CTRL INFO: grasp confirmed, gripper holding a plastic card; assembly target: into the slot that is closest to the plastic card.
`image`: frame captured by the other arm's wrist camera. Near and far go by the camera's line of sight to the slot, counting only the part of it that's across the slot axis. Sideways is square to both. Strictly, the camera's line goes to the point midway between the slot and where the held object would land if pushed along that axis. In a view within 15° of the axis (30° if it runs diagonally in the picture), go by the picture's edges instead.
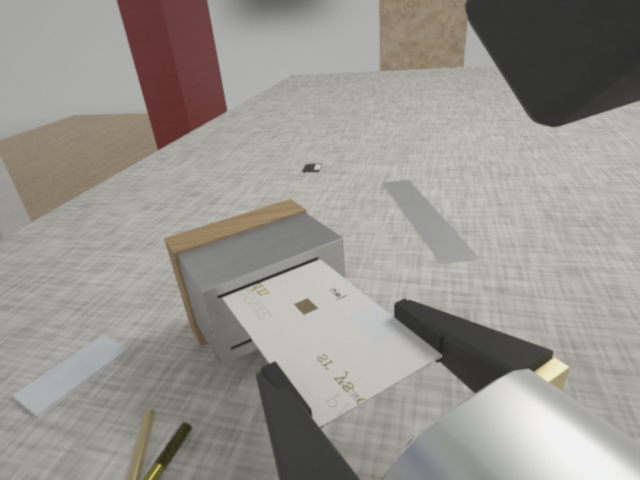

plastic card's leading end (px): (274, 278)
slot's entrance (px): (271, 277)
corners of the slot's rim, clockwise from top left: (218, 295), (317, 257), (317, 260), (219, 299)
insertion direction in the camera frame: [-0.52, -0.39, 0.76]
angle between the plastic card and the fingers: 0°
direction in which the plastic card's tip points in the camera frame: [-0.52, -0.39, 0.76]
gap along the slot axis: 1 mm
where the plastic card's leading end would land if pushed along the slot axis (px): (273, 277)
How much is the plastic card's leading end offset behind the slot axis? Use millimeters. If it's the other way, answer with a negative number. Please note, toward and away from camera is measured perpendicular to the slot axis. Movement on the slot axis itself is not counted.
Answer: 1
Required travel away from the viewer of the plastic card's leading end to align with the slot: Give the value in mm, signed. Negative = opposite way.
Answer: -1
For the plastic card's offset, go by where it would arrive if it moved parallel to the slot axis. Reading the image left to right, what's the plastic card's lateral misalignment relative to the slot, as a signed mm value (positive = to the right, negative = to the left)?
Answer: +1 mm
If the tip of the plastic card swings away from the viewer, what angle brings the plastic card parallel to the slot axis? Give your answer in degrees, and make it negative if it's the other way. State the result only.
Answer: 0
